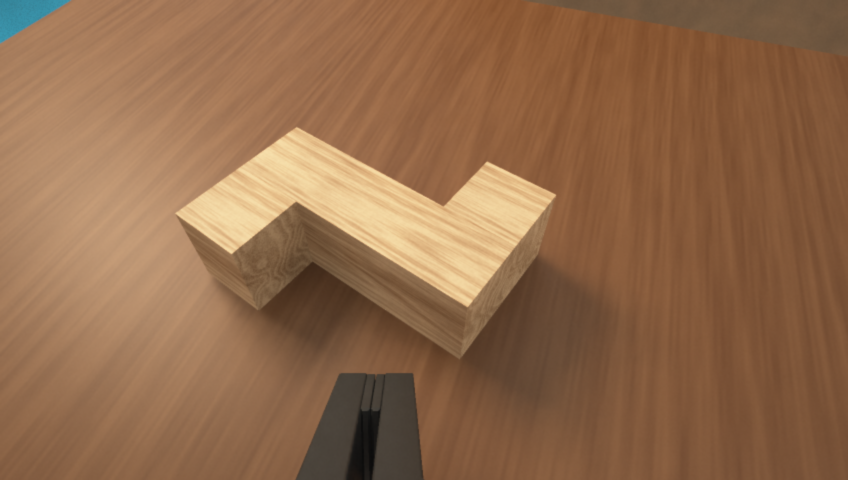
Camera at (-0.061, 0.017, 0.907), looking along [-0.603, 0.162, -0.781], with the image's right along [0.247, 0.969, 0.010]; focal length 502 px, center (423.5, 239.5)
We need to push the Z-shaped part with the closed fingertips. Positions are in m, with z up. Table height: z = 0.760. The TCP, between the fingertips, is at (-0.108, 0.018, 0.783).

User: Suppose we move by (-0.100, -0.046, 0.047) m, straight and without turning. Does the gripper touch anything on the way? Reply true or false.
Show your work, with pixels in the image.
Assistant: Path of the gripper's tip: (376, 408) to (136, 45)
Height above the table: 0.023 m to 0.070 m
Nothing is in the way.
Answer: false

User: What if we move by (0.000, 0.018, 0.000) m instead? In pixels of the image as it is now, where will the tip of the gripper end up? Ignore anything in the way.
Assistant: (444, 391)

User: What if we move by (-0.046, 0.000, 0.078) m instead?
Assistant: (302, 13)
